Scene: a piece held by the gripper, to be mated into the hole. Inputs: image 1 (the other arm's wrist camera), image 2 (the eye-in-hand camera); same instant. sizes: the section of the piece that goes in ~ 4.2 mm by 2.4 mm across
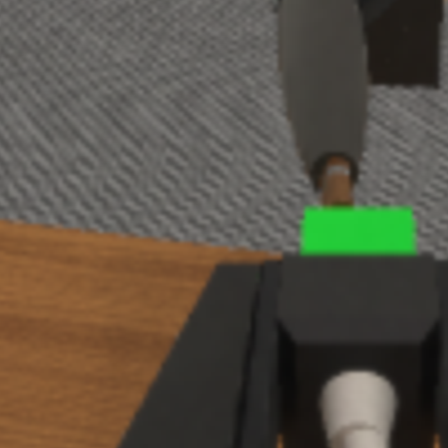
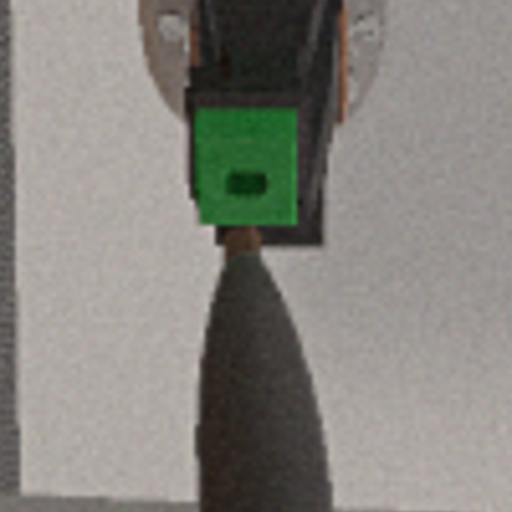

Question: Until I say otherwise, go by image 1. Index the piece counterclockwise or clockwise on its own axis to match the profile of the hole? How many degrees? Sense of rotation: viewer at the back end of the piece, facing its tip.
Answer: Can't tell exactly from this view: somewhere between 32.0 deg clockwise and 4.0 deg clockwise. I'd look again from closer, or from another side.
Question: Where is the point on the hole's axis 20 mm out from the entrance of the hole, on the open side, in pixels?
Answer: (358, 175)
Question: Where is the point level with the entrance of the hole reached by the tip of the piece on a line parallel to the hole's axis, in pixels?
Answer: (337, 267)
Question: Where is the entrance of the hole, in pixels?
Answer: (358, 263)
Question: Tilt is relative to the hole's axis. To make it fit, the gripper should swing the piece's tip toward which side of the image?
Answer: Left
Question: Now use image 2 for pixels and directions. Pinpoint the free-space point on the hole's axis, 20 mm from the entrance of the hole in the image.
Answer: (243, 255)
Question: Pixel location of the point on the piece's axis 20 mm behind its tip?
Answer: (249, 329)
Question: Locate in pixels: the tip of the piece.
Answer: (240, 238)
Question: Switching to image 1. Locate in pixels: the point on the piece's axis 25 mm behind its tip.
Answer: (327, 110)
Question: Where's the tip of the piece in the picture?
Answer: (338, 217)
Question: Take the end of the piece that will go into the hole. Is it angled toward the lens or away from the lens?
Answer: Away from the lens
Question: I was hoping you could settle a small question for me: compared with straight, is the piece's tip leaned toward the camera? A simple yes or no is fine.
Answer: No
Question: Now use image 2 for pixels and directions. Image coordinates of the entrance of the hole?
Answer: (246, 184)
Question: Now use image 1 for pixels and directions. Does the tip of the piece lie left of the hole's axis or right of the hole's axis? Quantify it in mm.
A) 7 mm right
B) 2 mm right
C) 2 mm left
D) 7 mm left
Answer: C
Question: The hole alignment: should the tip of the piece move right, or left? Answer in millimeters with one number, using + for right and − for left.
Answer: 2
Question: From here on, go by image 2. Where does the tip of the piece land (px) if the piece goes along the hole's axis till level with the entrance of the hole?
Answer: (242, 201)
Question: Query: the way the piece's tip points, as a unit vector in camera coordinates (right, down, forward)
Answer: [-0.08, -0.67, 0.74]
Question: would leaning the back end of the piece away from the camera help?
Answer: no
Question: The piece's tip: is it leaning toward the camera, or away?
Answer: toward
